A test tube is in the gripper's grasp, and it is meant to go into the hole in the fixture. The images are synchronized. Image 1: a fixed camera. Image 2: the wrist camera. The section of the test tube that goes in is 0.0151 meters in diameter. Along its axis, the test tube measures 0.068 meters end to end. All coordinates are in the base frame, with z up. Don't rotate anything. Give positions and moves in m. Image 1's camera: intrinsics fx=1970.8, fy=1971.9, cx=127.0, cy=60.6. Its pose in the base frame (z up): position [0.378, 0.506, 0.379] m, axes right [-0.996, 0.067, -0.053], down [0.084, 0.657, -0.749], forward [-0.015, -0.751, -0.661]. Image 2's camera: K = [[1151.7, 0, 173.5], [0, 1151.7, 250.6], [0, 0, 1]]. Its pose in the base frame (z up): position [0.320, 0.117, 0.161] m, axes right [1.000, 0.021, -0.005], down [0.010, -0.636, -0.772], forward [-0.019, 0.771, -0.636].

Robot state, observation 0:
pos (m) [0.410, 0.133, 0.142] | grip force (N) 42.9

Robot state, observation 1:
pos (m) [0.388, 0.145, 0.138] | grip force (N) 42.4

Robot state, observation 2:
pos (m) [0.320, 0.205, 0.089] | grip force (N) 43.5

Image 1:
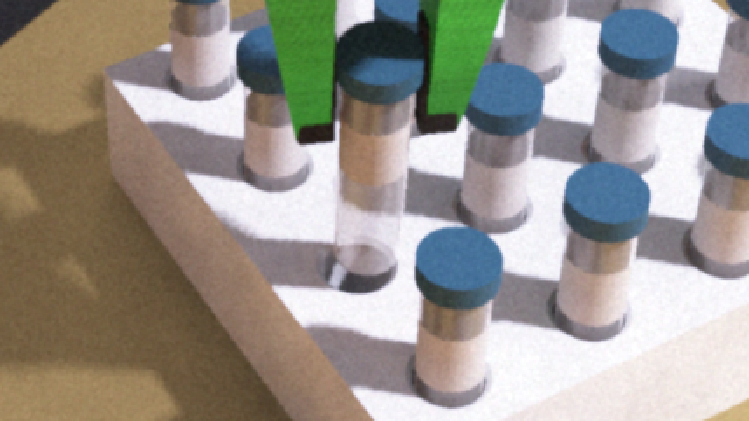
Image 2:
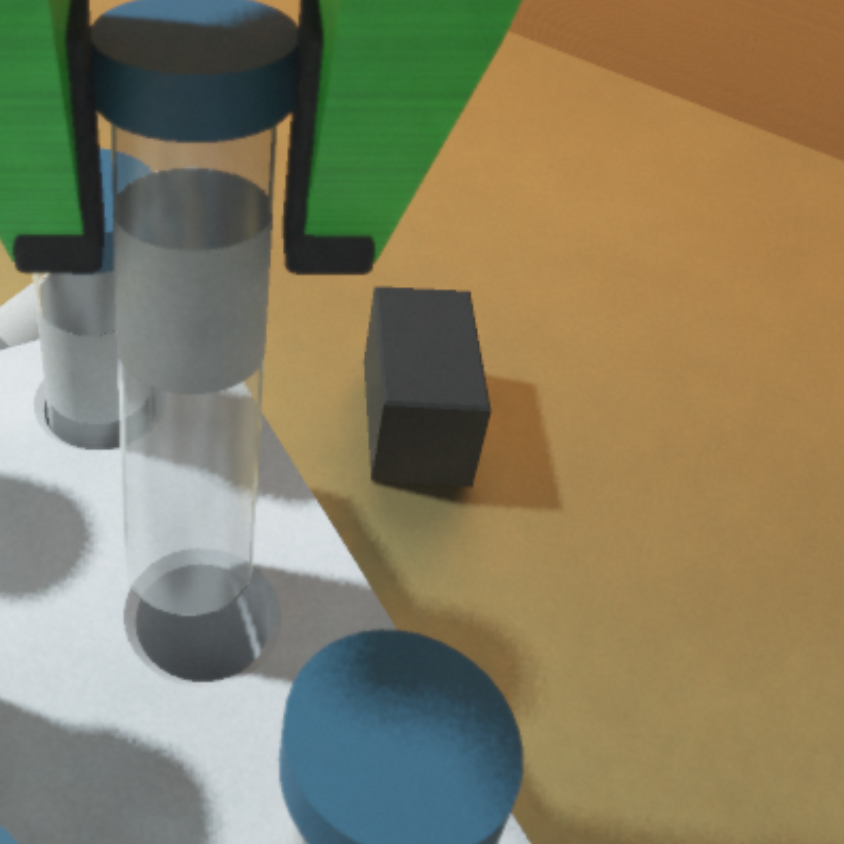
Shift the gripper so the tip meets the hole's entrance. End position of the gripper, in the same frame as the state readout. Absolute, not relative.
[0.322, 0.203, 0.083]
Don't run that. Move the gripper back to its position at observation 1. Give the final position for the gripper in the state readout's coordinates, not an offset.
[0.388, 0.145, 0.138]
